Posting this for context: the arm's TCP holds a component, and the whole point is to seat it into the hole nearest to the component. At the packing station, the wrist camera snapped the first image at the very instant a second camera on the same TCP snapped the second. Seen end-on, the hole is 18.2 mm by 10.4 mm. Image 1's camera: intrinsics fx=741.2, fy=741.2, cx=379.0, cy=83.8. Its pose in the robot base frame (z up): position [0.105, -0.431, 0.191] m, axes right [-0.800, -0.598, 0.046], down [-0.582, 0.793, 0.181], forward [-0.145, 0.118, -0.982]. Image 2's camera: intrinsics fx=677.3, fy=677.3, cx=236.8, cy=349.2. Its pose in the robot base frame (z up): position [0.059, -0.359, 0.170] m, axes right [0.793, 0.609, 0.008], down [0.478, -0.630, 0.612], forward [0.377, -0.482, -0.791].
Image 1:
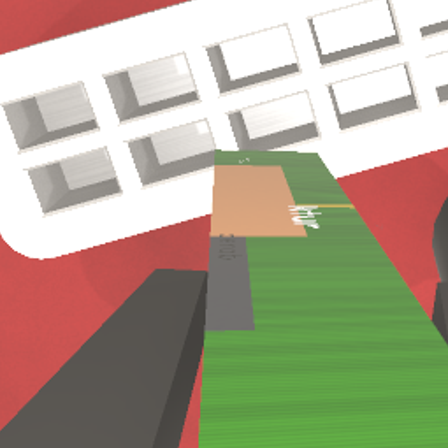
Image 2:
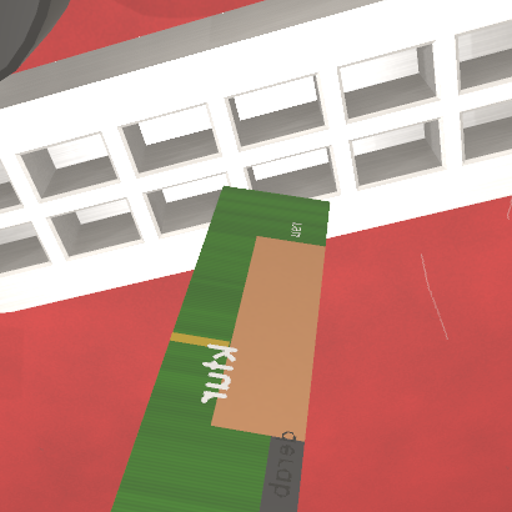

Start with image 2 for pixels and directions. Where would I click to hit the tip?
(273, 217)
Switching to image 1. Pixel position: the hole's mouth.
(272, 126)
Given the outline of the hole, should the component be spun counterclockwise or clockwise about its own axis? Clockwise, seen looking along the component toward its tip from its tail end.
counterclockwise
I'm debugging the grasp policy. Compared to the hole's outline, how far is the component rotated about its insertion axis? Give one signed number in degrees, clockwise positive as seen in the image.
19.7°
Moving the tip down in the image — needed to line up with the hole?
yes
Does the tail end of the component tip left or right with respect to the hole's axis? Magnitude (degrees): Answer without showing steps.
9.2° right
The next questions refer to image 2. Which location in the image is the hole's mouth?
(277, 113)
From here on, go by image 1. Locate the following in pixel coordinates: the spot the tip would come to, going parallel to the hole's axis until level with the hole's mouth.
(285, 117)
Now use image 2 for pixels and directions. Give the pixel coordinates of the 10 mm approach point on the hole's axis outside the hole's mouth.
(280, 130)
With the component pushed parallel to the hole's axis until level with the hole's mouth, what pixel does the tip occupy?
(263, 122)
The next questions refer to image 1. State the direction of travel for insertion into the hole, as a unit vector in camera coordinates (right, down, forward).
[-0.05, -0.18, 0.98]
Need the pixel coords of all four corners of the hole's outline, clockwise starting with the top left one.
(226, 115), (305, 93), (318, 137), (240, 159)
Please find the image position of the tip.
(265, 176)
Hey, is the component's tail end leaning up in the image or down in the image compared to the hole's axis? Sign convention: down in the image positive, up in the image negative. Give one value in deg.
-4.8
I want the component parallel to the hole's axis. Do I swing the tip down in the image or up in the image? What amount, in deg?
4.8° up
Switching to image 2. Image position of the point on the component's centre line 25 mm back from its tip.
(251, 318)
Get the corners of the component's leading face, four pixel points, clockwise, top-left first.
(223, 184), (330, 200), (320, 248), (219, 233)
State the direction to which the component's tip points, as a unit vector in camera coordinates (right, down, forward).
[0.15, -0.67, 0.73]
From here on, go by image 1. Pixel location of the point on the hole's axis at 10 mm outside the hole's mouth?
(268, 137)
